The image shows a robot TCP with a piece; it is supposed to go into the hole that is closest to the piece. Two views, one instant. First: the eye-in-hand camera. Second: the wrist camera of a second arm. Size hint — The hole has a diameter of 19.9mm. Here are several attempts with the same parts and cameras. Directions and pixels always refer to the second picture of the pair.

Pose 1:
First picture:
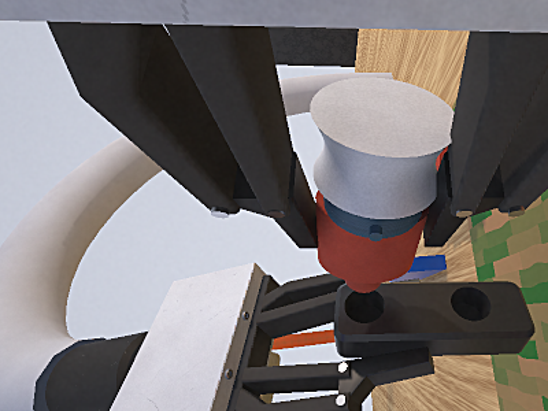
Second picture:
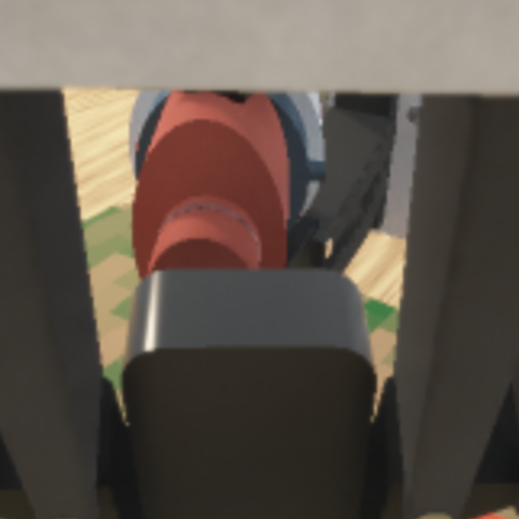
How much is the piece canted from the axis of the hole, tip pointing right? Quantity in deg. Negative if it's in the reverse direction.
-3.4

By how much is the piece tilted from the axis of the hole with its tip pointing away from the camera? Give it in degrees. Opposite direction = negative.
-5.6
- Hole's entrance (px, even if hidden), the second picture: (239, 348)
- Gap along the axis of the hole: 14.9 mm

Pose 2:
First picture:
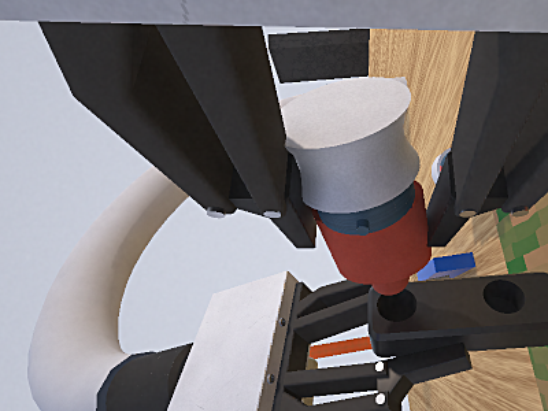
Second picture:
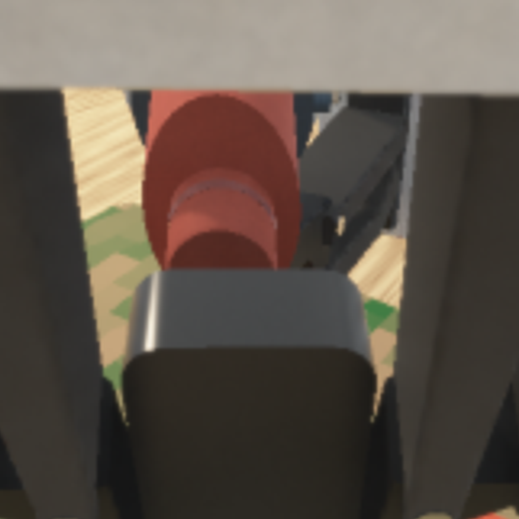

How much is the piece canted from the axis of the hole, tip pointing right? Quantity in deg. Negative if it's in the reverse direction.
0.1

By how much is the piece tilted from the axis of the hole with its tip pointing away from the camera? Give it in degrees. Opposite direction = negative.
6.4
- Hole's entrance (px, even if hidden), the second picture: (239, 348)
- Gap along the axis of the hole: 16.5 mm
